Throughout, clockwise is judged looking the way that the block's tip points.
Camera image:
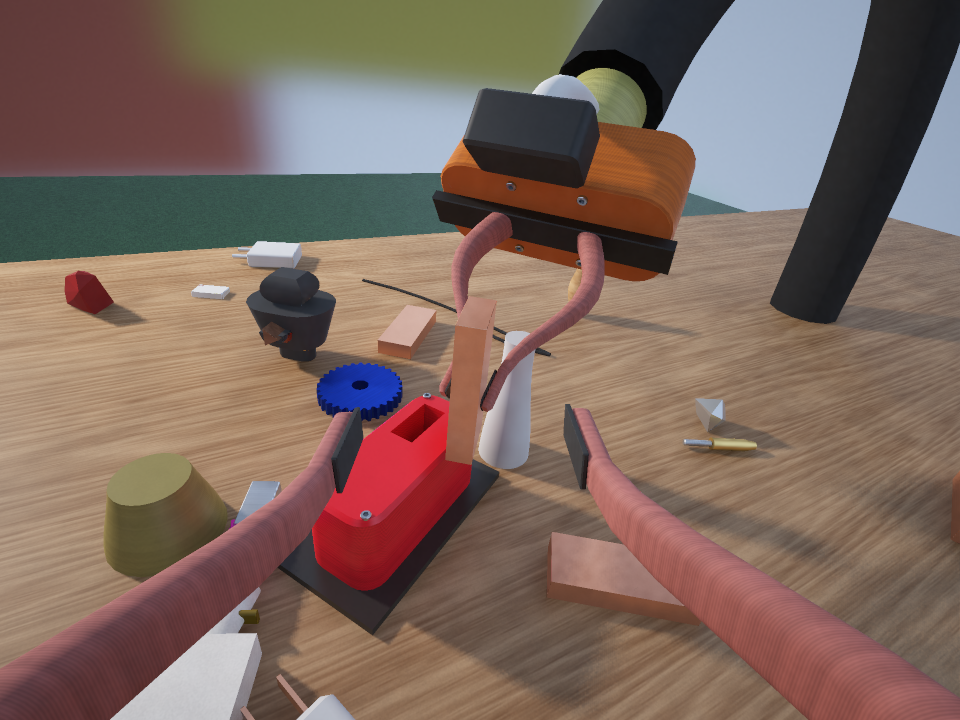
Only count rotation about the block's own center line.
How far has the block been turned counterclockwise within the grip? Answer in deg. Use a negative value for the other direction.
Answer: 16

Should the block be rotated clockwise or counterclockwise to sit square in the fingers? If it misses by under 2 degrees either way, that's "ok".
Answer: Clockwise
